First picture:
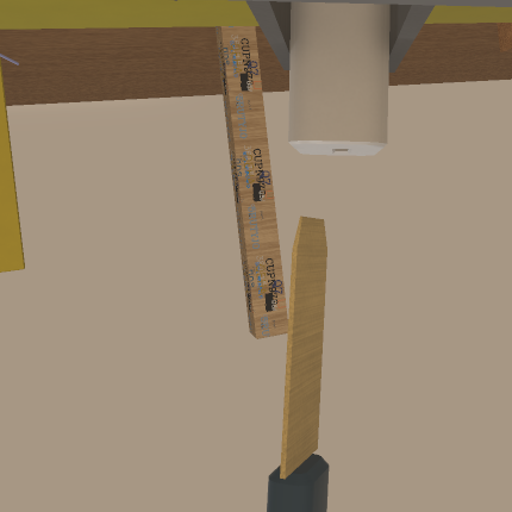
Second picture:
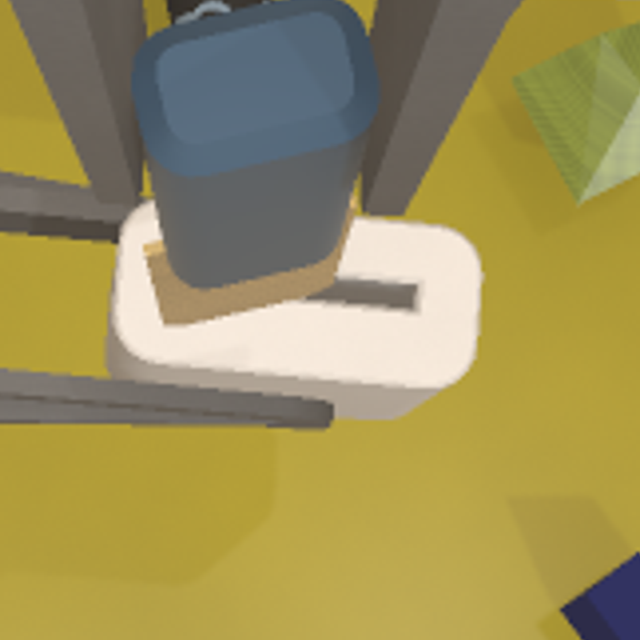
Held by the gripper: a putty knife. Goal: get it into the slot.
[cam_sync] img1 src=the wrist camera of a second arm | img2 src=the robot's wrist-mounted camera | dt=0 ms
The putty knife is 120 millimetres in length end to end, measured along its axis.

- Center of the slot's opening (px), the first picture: x=341, y=151
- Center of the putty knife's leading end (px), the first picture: x=312, y=217
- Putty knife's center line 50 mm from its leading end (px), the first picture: x=302, y=419
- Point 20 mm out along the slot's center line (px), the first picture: x=340, y=224
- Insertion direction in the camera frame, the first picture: [0.02, -1.00, -0.01]
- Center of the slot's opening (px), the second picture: x=331, y=287
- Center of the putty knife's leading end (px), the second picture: x=246, y=308
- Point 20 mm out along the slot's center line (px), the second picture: x=352, y=261
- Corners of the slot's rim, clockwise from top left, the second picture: x=245, y=266, x=418, y=283, x=416, y=308, x=243, y=292
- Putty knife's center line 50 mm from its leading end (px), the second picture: x=249, y=243
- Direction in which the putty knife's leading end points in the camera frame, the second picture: [-0.01, 0.02, 1.00]
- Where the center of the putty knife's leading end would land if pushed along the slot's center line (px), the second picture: x=234, y=329
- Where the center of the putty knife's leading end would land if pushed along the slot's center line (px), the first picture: x=314, y=148

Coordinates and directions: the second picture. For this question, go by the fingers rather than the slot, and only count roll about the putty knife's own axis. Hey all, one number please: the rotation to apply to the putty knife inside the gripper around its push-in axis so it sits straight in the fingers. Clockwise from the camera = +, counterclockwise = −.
16°

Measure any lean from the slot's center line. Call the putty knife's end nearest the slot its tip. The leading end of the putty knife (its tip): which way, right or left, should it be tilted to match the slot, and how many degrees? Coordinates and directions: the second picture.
Left, 5°

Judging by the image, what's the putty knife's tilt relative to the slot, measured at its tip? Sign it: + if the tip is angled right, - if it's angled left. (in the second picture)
5°

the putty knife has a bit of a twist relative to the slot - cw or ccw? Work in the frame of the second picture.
ccw

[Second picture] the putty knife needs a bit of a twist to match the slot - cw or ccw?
cw

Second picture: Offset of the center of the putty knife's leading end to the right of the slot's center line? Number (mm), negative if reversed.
-14

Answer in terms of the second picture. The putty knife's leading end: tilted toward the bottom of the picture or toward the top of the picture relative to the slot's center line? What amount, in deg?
Up, 1°

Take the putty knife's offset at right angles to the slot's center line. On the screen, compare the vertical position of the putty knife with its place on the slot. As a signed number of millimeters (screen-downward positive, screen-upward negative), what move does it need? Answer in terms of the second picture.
-6 mm

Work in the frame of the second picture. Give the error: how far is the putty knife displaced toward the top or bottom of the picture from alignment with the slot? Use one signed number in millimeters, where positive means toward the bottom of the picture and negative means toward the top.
+6 mm
